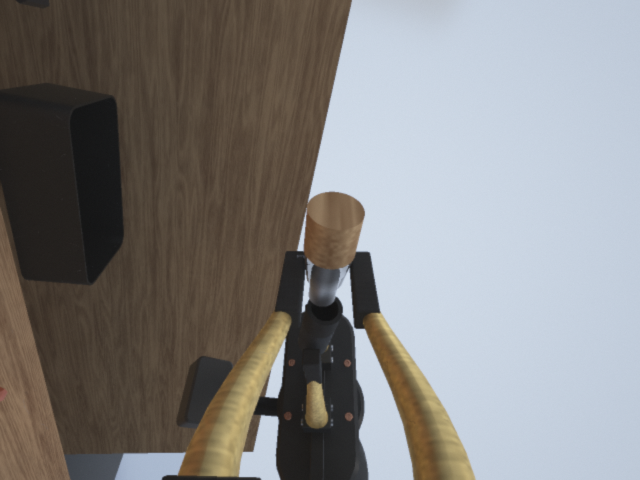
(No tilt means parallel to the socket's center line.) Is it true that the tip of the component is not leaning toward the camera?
No
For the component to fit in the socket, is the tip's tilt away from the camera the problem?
No
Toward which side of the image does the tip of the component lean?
Right
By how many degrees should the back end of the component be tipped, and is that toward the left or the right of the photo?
5.2°, toward the right.
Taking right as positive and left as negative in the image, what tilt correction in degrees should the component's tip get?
-5.2°
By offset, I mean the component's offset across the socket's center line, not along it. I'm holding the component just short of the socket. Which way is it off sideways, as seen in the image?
Left.
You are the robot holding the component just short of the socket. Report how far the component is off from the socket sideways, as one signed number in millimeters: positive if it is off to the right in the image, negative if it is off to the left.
-2.8 mm
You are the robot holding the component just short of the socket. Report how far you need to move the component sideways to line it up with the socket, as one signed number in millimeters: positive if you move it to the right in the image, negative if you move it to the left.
+2.8 mm
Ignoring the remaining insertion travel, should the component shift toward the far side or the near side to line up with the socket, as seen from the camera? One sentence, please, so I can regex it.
It should shift toward the near side.
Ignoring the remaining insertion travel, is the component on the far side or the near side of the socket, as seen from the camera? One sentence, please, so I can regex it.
It is on the far side.
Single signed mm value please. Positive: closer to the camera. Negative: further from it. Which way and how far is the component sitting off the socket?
-3.2
